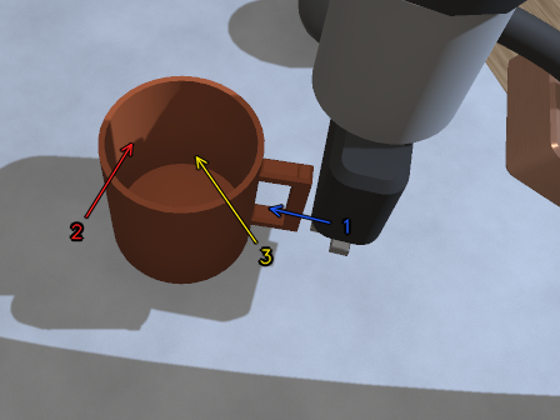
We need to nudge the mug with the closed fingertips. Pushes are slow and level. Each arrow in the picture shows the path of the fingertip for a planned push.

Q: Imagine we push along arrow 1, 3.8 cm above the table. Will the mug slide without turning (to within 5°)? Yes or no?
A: Yes
